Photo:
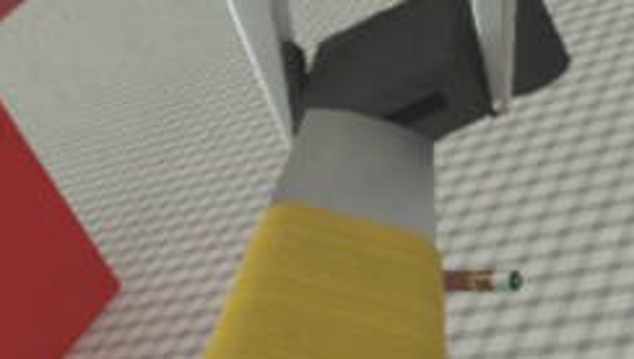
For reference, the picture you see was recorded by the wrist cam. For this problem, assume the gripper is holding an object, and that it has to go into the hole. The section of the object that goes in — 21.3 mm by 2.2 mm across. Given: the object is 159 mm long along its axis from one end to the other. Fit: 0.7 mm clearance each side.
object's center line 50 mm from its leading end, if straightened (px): (353, 247)
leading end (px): (370, 120)
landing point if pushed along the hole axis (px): (373, 100)
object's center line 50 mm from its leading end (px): (355, 205)
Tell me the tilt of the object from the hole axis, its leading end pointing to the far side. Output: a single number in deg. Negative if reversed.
6.9
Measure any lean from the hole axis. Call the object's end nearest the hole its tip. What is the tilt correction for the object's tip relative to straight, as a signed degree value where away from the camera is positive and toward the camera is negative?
-6.9°
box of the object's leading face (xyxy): [343, 110, 398, 130]
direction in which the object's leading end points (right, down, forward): [0.05, -0.20, 0.98]
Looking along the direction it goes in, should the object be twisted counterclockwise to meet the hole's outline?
Yes.
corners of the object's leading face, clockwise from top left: (344, 110), (398, 124), (396, 130), (343, 116)
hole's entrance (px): (387, 125)
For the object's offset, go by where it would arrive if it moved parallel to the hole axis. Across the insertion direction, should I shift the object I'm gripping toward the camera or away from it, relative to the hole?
I should shift it away from the camera.
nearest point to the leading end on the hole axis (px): (385, 147)
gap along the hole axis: 10.8 mm
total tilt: 6.9 deg
